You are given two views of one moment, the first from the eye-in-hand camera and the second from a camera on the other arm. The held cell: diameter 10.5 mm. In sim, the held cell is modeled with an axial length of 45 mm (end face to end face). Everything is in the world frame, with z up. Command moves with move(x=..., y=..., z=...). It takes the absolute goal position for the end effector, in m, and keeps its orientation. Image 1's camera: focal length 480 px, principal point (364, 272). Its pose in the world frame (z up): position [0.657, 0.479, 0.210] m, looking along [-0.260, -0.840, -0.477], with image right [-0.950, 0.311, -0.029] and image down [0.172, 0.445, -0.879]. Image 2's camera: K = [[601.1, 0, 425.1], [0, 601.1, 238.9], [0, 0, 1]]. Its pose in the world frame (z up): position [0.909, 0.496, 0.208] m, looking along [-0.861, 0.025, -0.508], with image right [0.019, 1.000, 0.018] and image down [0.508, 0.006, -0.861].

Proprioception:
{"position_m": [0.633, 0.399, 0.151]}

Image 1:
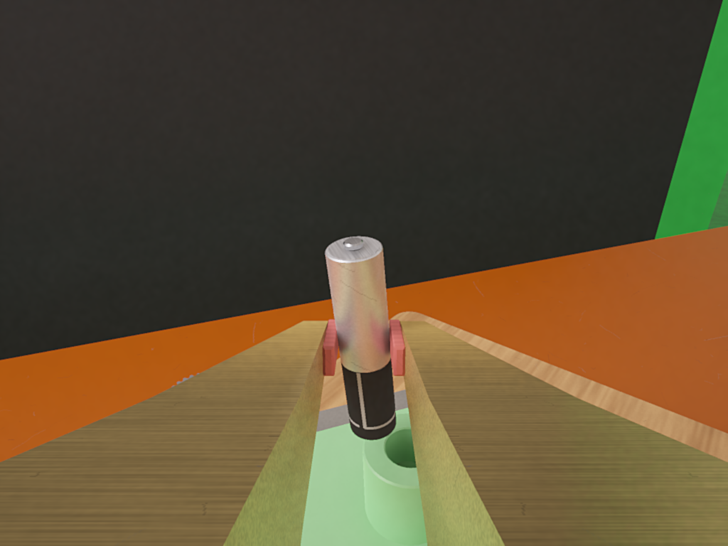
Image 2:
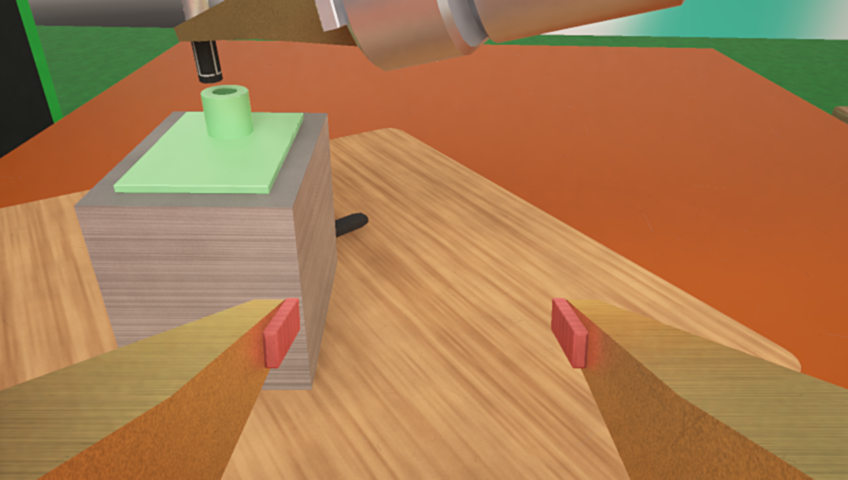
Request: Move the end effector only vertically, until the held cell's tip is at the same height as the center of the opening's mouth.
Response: move(x=0.633, y=0.399, z=0.144)
